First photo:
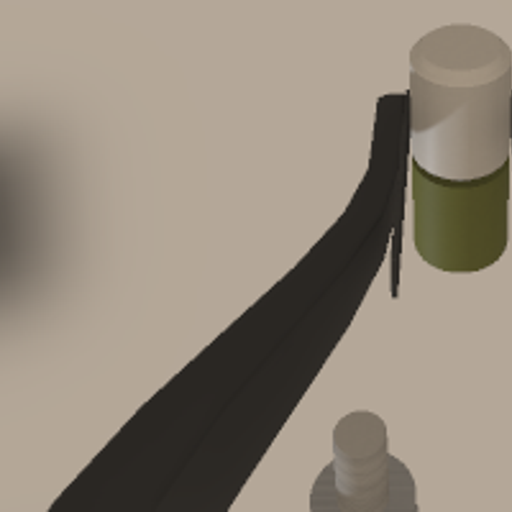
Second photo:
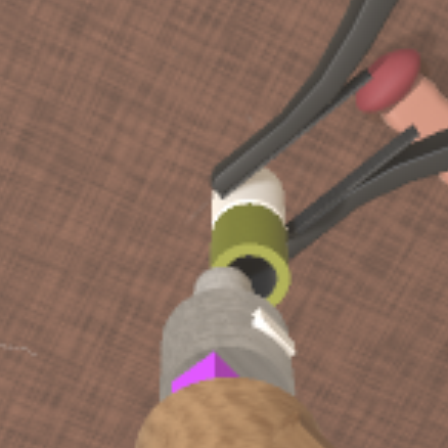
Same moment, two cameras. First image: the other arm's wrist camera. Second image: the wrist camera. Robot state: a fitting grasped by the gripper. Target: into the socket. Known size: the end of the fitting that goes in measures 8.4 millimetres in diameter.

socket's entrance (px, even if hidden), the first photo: [460, 237]
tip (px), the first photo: [359, 432]
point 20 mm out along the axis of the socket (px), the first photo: [460, 334]
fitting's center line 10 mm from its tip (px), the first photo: [362, 477]
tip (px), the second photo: [223, 290]
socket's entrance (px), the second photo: [249, 279]
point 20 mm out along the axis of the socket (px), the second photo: [250, 342]
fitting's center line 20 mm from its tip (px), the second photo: [226, 365]
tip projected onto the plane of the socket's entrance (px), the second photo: [225, 191]
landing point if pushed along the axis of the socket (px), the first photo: [349, 276]

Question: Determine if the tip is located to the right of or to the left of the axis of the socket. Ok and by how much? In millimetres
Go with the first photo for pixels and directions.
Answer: 16.0 mm left

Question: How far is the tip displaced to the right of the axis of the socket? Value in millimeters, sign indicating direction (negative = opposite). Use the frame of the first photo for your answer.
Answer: -16.0

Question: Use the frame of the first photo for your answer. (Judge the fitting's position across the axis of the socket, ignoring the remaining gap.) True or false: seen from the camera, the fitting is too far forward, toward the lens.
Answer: True

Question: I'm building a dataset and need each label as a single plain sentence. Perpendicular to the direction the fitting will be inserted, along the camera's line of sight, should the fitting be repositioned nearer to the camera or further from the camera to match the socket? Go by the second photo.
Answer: It should be repositioned further from the camera.

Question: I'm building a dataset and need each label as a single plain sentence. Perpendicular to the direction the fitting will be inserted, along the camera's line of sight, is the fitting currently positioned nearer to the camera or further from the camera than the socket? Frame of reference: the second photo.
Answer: It is positioned nearer to the camera.
